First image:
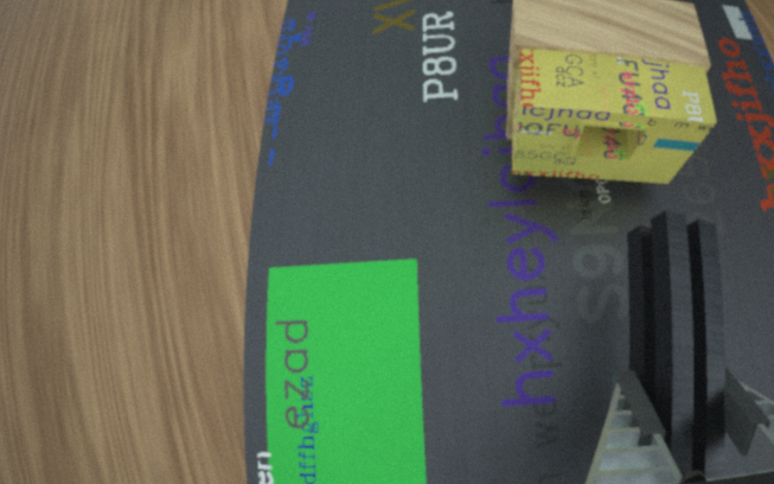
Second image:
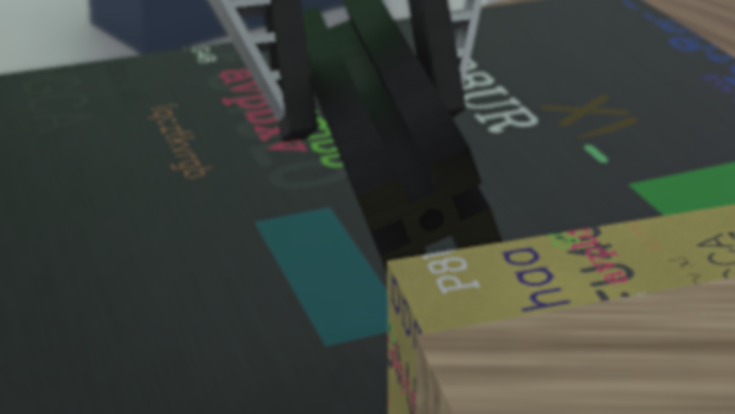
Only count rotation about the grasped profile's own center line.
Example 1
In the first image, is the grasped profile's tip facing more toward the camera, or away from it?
away
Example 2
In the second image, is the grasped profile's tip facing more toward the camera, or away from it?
toward
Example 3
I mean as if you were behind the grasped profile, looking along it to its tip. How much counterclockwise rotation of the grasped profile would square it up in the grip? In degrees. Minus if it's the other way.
18
